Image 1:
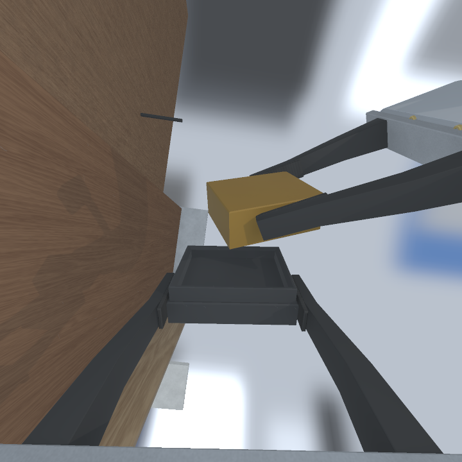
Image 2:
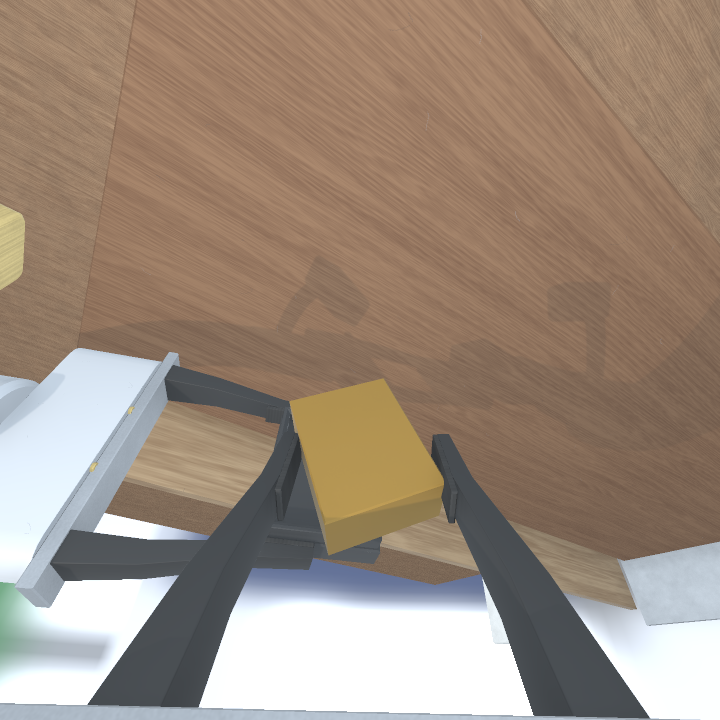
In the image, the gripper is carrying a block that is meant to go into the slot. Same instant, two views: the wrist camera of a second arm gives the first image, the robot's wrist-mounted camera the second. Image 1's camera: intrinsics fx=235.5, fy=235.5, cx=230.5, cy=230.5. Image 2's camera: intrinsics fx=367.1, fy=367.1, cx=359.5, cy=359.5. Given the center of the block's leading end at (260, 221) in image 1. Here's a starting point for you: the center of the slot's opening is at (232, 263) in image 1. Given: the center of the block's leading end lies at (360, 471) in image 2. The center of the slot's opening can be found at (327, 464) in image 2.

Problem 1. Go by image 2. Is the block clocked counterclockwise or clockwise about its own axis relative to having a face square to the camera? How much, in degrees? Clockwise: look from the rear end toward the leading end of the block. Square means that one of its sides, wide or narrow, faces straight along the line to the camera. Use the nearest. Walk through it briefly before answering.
Across its leading end, its midline runs from (311, 486) to (405, 457)
Square to the camera, that would run from (309, 471) to (410, 471)
So it's rolled about 19° counterclockwise
Answer: 19° counterclockwise
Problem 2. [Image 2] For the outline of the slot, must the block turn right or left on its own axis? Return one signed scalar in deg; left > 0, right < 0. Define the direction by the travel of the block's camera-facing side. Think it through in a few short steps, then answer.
Across its leading end, its midline runs from (311, 486) to (405, 457)
Matched to the slot, that would run from (309, 470) to (410, 472)
So it's rolled about 20° right
Answer: 20
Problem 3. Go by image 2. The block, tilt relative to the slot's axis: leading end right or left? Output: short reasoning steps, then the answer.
Leading end at (360, 471)
20 mm back along its center line: (359, 442)
If it were straight, that would be at (370, 444)
The difference has a component of 10.4 px left
At about 2.47 px/mm, that's 10.4 / 2.47 = 4.2 mm
Its rear end leans asin(4.2 / 20) = 12° that way, so its leading end points right
Answer: Right
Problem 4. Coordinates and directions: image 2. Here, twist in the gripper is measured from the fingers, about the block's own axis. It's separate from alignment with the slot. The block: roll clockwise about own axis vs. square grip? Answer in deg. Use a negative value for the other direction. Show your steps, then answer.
Across its leading end, its midline runs from (311, 486) to (405, 457)
Square in the fingers, that would run from (310, 470) to (410, 472)
So it's rolled about 20° counterclockwise
Answer: -20
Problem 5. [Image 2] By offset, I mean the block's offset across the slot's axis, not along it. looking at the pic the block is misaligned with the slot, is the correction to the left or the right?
to the left
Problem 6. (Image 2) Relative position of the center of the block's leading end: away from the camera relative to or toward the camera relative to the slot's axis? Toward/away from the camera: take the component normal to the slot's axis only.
Toward
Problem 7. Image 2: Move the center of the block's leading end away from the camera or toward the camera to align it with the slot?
Away
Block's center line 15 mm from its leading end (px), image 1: (261, 200)
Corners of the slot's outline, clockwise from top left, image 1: (191, 247), (275, 248), (289, 285), (176, 283)
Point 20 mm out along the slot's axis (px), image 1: (233, 235)
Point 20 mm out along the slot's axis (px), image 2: (334, 441)
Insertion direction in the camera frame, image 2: [-0.21, 0.74, 0.64]
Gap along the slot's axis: 25.4 mm
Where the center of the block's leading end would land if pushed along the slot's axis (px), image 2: (349, 500)
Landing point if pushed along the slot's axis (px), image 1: (258, 255)
